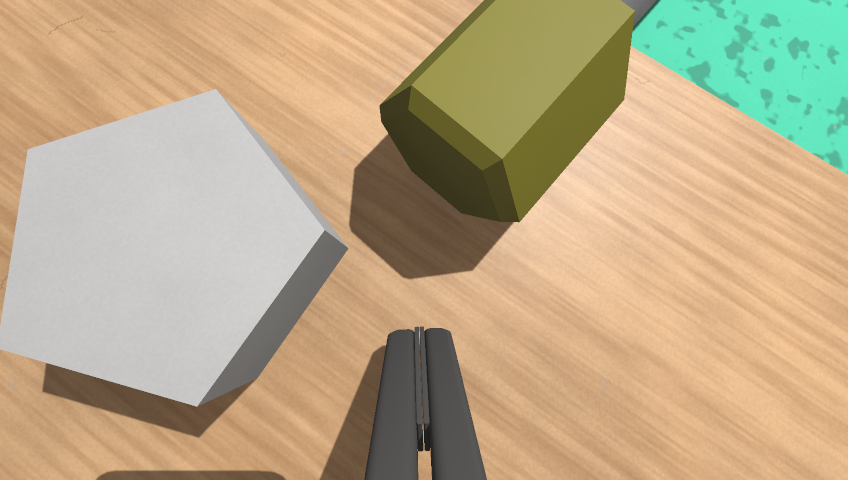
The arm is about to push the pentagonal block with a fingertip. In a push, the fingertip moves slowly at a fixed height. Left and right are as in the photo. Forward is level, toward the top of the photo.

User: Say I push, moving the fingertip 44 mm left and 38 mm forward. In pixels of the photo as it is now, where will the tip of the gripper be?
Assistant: (260, 197)

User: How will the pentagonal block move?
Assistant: It slides, and turns counterclockwise by about 35° (seen from above).
